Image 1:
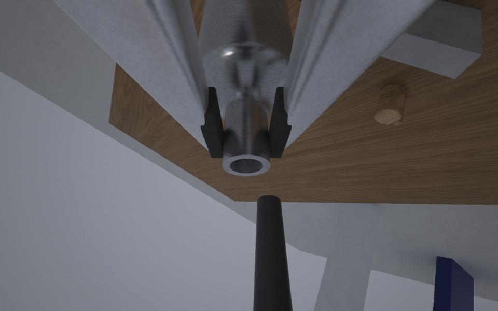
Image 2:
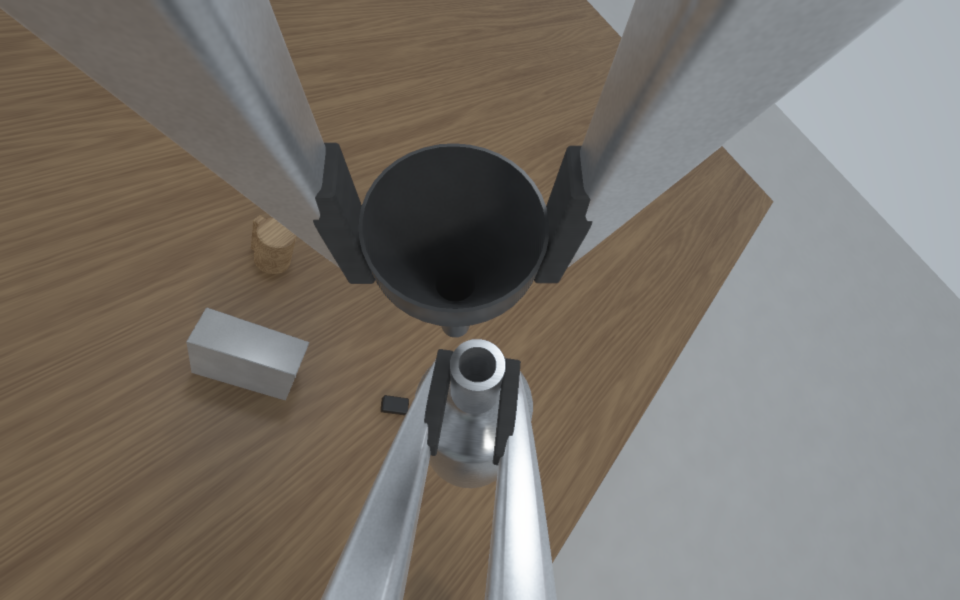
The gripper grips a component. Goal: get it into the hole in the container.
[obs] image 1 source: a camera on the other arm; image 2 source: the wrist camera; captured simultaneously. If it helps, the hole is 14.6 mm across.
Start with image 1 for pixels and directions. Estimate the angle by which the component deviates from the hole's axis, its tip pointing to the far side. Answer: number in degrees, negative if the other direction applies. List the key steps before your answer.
If it were straight, the component would be seen about 72° from end-on
It's seen about 61° from end-on
Its back end leans 72 - 61 = 11° to the near side, so its tip points to the far side
So: 11
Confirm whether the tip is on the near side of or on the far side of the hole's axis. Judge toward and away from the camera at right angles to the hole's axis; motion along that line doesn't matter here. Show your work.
Image 1: tip at (268, 201), hole at (246, 166)
Image 2: tip at (455, 323), hole at (477, 364)
Let g be the gap along the axis, d the offset away from image 1's camera, and s the offset to the right in image 1
s ≈ 9.4 mm
In image 1 it looks 15.6 mm out along the axis: 0.9 g + 0.44 d - 0.02 s = 15.6
In image 2 it looks 13.9 mm out along the axis: 0.39 g + 0.92 d - 0.01 s = 13.9
Solving: g = 12.7 mm, d = 9.8 mm
So: far side
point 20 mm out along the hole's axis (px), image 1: (246, 211)
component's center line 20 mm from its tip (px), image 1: (270, 247)
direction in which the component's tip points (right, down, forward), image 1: [0.03, -0.77, 0.64]
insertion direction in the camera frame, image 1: [-0.01, -0.88, 0.48]
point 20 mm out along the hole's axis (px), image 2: (479, 341)
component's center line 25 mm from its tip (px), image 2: (455, 301)
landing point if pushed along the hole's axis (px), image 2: (455, 339)
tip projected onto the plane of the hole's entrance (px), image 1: (267, 174)
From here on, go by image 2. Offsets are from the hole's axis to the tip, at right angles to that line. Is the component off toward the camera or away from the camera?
away from the camera
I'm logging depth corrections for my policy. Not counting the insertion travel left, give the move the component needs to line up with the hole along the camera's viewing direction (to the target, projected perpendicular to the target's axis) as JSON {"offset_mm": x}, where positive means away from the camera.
{"offset_mm": -10.3}
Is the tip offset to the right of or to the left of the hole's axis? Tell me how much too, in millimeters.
8.9 mm left
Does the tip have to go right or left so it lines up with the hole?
right
